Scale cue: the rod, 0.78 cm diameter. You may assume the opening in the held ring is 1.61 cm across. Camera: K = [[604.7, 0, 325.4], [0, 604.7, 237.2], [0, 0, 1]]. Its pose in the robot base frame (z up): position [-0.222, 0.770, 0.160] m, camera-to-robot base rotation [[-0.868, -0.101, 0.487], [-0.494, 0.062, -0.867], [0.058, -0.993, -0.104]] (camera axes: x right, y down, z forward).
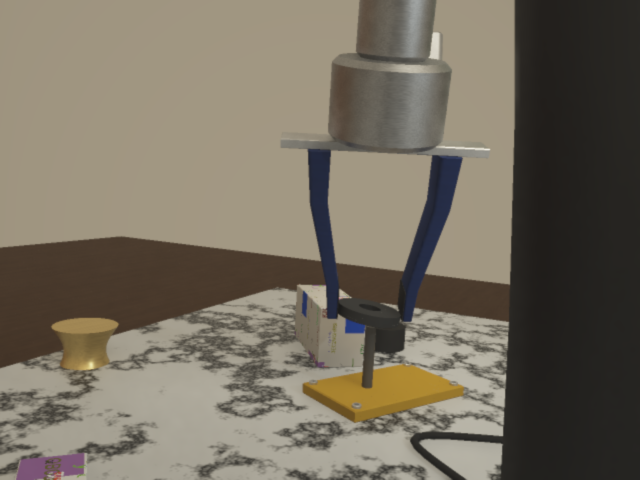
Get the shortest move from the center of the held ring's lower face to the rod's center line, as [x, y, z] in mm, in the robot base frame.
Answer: [-0.5, -5.6, 0.0]
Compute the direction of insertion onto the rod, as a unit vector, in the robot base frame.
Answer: [0.00, 0.00, -1.00]
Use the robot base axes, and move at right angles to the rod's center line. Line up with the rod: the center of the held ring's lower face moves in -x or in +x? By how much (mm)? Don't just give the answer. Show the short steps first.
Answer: Move right ≈ 2.8 mm, along [-0.91, -0.42, 0.00]
Move away from the camera ≈ 4.8 mm, along [0.42, -0.91, 0.00]
x: 2.8 × -0.91 + 4.8 × 0.42 = -0.5 mm
Answer: -x, 0.5 mm
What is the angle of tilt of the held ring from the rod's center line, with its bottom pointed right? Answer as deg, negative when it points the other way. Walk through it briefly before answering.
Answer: Bottom at (367, 317)
10 mm back along its center line: (370, 304)
If it were straight, that would be at (368, 303)
The difference has a component of 2.1 px right
At about 1.41 px/mm, that's 2.1 / 1.41 = 1.5 mm
Its top leans asin(1.5 / 10) = 9° that way, so its bottom points left
Answer: -9
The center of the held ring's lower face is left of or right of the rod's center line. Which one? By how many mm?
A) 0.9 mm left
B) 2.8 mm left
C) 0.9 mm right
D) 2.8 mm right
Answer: B
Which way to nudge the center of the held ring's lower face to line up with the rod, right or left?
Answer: right
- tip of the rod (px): (370, 326)
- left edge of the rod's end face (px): (365, 325)
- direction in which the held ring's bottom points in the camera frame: [-0.20, 0.97, 0.13]
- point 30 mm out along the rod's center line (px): (373, 285)
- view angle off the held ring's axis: 76°
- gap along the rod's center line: 7.2 mm
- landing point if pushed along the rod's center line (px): (366, 327)
